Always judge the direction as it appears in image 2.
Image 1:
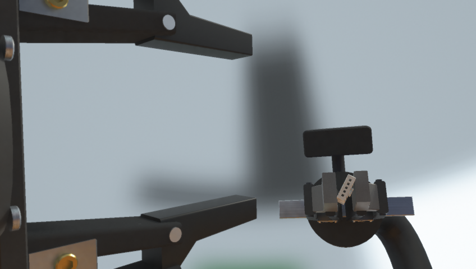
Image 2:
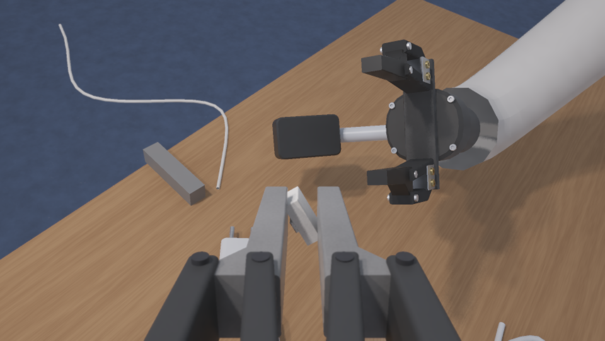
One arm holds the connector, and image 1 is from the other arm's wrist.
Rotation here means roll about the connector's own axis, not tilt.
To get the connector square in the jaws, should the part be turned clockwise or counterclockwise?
clockwise
